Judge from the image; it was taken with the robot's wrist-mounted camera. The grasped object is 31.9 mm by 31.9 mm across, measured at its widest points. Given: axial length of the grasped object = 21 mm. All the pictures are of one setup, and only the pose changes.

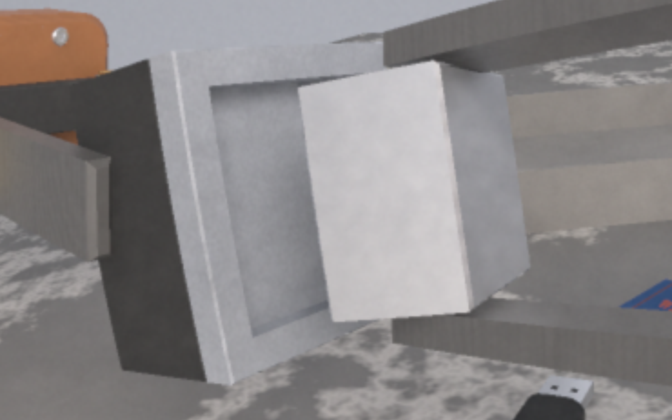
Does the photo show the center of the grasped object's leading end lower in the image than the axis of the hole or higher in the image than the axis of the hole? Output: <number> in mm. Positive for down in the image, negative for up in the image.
1.2
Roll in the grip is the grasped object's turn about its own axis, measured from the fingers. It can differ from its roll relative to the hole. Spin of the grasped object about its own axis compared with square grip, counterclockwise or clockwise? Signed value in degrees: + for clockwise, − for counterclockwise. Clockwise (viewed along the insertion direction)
-5
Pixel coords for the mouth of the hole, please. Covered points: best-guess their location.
x=315, y=193

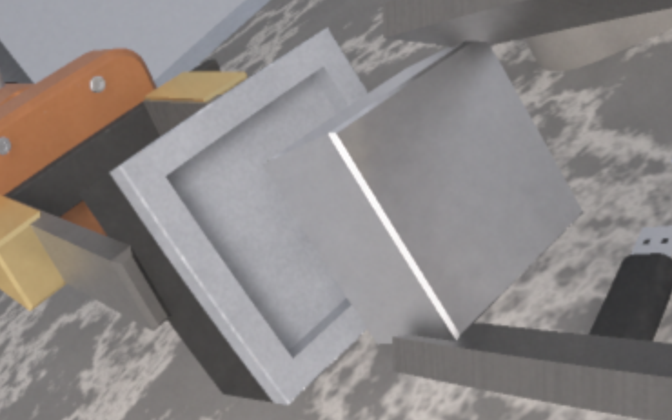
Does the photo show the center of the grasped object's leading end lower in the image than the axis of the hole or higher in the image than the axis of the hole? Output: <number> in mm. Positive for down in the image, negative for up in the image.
2.5
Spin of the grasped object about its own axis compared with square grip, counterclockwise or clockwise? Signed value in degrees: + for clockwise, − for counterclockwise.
-30
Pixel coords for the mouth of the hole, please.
x=307, y=207

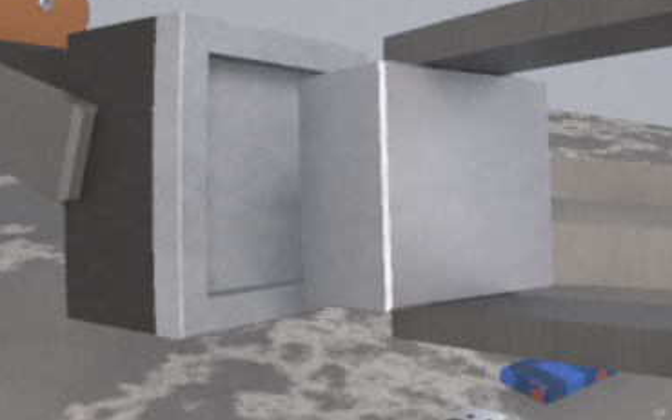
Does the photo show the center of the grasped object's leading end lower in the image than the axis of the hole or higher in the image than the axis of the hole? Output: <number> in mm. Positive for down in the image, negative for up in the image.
2.2
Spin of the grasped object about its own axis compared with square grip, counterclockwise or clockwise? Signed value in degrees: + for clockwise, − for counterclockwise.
0
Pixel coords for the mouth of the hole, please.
x=284, y=175

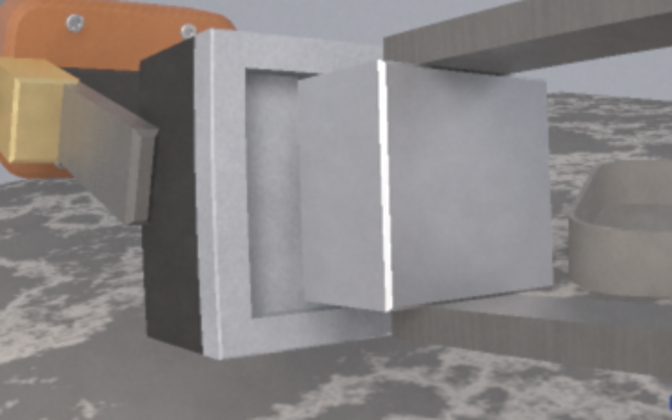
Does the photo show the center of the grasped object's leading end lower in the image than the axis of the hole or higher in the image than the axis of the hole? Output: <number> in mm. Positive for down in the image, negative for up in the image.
0.0
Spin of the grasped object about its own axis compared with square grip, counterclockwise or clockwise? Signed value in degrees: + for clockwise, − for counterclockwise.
0
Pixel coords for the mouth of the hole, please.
x=349, y=191

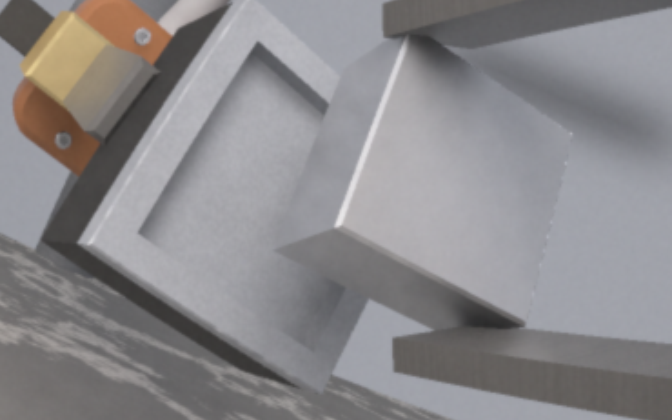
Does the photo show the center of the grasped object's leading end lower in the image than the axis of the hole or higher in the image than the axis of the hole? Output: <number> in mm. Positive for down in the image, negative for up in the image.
1.4
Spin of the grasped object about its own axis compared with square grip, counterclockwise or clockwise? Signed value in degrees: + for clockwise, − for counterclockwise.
29
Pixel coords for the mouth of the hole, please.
x=284, y=198

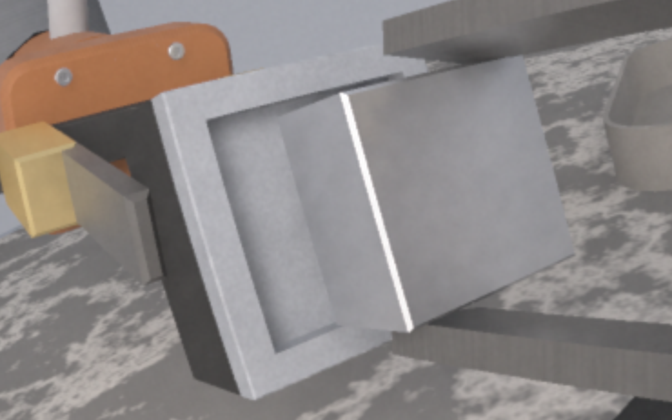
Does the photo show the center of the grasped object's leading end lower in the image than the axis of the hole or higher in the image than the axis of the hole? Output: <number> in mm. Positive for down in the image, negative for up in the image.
-0.5
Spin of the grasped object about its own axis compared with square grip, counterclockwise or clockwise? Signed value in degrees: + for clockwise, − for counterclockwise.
-15
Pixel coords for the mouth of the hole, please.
x=341, y=204

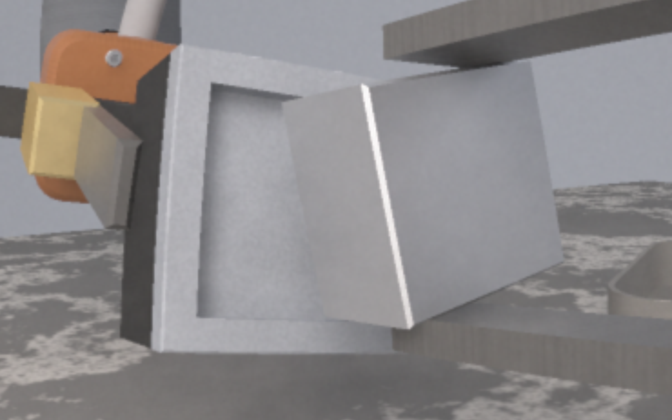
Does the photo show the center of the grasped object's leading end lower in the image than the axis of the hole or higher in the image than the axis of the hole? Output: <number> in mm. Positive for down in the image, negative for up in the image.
-1.3
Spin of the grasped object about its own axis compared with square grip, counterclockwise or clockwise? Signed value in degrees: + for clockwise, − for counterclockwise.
-11
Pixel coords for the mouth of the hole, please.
x=308, y=208

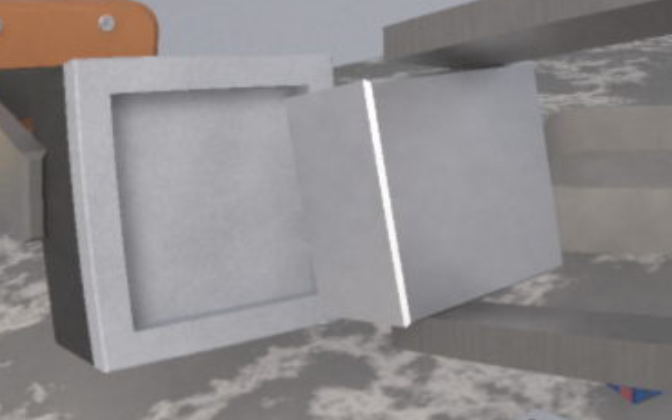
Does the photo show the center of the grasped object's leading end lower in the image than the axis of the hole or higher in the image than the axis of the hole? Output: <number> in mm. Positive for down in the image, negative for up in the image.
-2.4
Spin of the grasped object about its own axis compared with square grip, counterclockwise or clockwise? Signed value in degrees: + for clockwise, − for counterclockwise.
-10
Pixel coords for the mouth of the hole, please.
x=224, y=201
